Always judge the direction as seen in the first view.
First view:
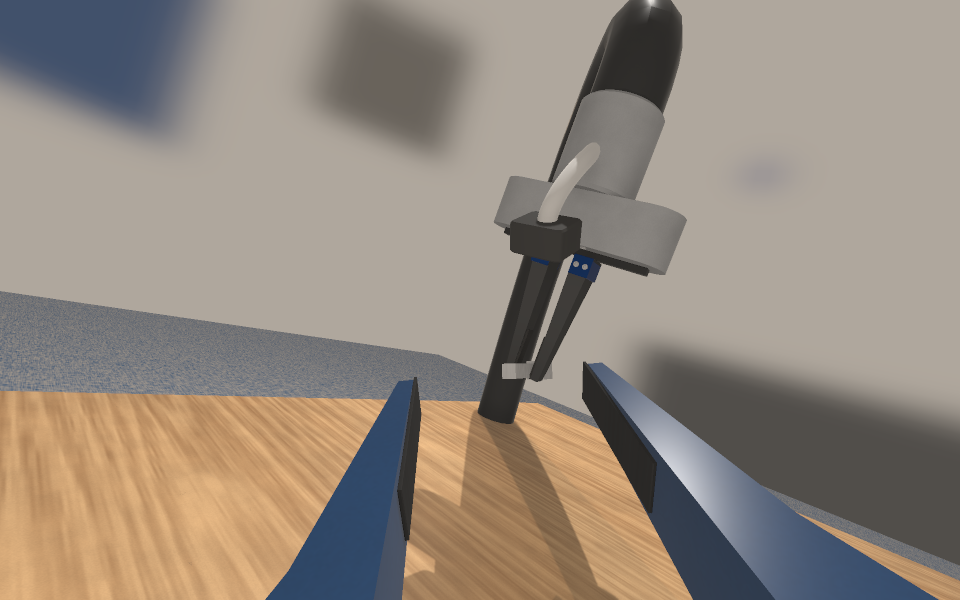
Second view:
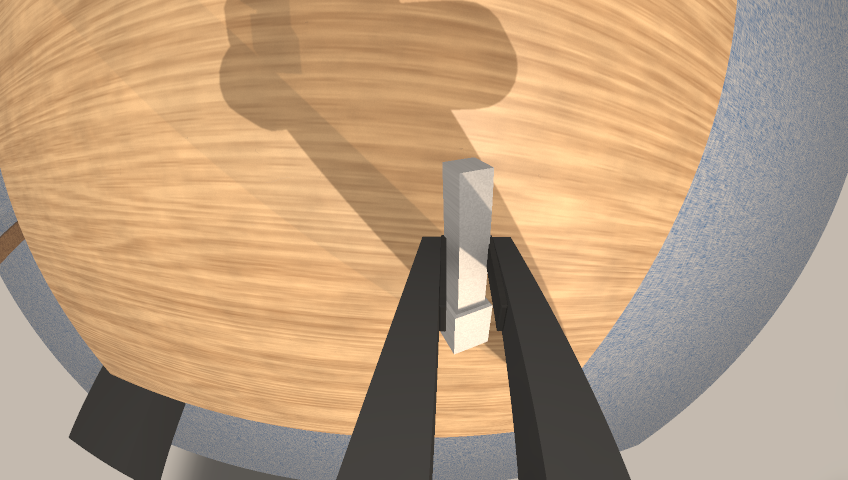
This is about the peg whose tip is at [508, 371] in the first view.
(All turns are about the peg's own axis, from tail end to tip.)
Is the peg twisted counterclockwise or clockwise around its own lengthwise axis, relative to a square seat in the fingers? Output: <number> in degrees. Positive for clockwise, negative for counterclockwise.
-25
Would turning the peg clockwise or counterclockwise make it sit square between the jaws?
Clockwise
